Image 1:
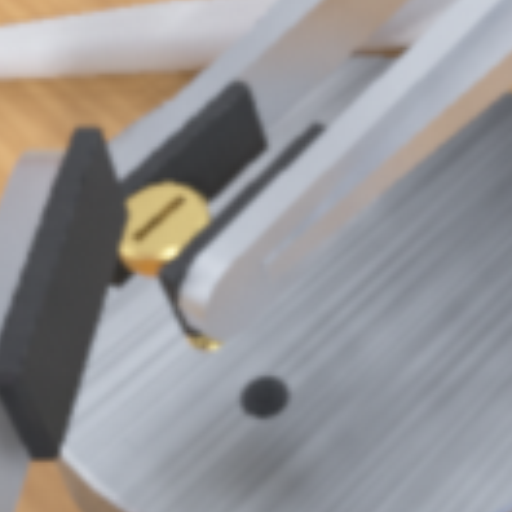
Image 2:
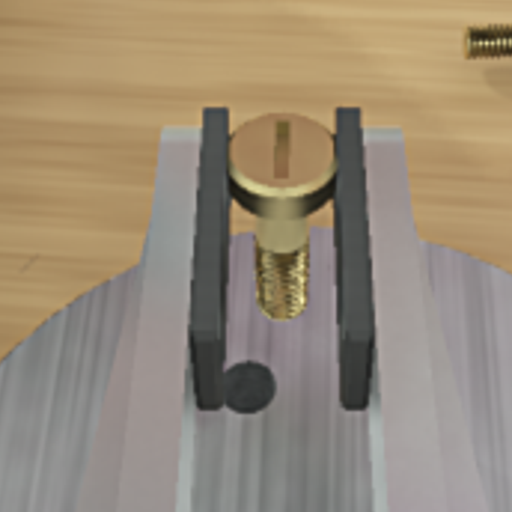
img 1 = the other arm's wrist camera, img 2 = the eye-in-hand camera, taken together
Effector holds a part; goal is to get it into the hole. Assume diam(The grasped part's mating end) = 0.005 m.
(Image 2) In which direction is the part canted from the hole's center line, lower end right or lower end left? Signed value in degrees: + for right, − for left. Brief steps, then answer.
Lower end at (282, 300)
20 mm back along its center line: (282, 156)
If it were straight, that would be at (266, 175)
The difference has a component of 19.1 px right
At about 12.25 px/mm, that's 19.1 / 12.25 = 1.6 mm
Its tail end leans asin(1.6 / 20) = 5° that way, so its lower end points left
So: -5
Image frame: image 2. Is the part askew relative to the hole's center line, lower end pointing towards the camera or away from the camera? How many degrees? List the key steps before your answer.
If it were straight, the part would be seen about 30° from end-on
It's seen about 36° from end-on
Its tail end leans 36 - 30 = 6° away from the camera, so its lower end points towards the camera
So: Towards, 6°
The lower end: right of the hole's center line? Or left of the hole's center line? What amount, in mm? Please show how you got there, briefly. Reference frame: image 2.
Lower end at (282, 300), hole at (247, 387)
Gap along the axis ≈ 12.3 mm
Pushed straight in, it lands at (289, 362)
Its miss has a component of 45.6 px right
Scale that way ≈ 9.88 px/mm
Offset = 45.6 / 9.88 = 4.6 mm
So: Right, 4.6 mm
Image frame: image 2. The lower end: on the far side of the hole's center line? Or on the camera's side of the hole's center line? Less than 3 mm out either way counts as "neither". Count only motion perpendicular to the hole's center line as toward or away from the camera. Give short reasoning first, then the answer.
Image 2: lower end at (282, 300), hole at (247, 387)
Image 1: lower end at (209, 332), hole at (264, 396)
Let g be the gap along the axis, d the offset away from image 2's camera, and s the offset to the right in image 2
s ≈ 4.6 mm
In image 2 it looks 7.2 mm out along the axis: 0.45 g + 0.89 d - 0.04 s = 7.2
In image 1 it looks 8.1 mm out along the axis: 0.54 g - 0.62 d + 0.57 s = 8.1
Solving: g = 12.4 mm, d = 2.0 mm
So: neither
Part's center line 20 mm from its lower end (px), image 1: (161, 223)
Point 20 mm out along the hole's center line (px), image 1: (247, 294)
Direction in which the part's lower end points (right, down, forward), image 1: [0.05, 0.65, 0.76]
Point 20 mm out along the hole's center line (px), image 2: (227, 284)
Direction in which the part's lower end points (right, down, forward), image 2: [0.00, 0.70, 0.71]
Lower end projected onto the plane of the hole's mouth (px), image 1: (222, 393)
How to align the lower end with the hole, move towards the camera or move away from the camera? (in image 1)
Towards
